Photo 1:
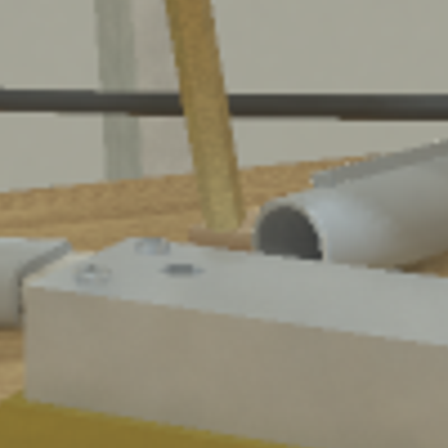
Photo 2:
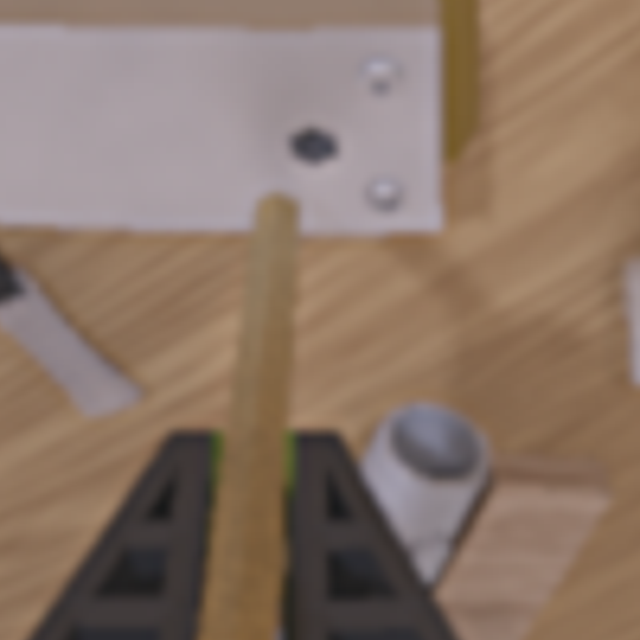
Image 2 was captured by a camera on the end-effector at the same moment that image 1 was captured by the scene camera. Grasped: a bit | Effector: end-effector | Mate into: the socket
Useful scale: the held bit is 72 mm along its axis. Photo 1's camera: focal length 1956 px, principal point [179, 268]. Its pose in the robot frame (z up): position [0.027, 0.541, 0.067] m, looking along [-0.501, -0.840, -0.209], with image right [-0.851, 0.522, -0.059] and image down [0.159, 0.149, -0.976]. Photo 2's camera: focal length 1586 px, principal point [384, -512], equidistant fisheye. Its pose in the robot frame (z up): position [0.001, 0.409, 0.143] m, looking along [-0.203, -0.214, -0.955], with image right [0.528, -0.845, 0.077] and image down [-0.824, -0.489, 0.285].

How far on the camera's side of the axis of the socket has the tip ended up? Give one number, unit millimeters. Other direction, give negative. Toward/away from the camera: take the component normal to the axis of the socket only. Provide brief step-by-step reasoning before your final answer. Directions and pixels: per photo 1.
Photo 1: tip at [225, 224], socket at [182, 270]
Photo 2: tip at [278, 210], socket at [313, 146]
Let g be the gap along the axis, d the offset away from photo 1's camera, and s the offset to the right in photo 1
s ≈ 4.9 mm
In photo 1 it looks 5.5 mm out along the axis: 0.97 g + 0.25 d = 5.5
In photo 2 it looks -3.0 mm across the axis (right is positive): 0.5 d - 0.87 s = -3.0
Solving: g = 5.0 mm, d = 2.5 mm
Final answer: -2.5

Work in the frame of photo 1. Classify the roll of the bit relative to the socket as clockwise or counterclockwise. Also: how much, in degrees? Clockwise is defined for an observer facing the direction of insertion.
Hard to tell from this view: probably between 6° clockwise and 30° counterclockwise. I'd look again from closer, or from another side.

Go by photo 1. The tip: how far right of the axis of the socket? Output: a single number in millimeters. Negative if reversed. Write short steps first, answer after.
Tip at [225, 224], socket at [182, 270]
Gap along the axis ≈ 5.1 mm
Pushed straight in, it lands at [224, 266]
Its miss has a component of 41.8 px right
Scale that way ≈ 8.57 px/mm
Offset = 41.8 / 8.57 = 4.9 mm
Final answer: 4.9

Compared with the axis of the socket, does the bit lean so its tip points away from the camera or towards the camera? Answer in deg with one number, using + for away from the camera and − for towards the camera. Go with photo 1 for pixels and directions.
17
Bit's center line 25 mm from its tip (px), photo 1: [192, 28]
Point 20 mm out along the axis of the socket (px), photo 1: [186, 99]
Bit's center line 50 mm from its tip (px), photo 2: [253, 482]
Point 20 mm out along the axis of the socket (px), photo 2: [302, 286]
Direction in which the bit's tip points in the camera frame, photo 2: [-0.03, 0.04, 1.00]
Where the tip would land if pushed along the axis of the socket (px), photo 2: [281, 177]
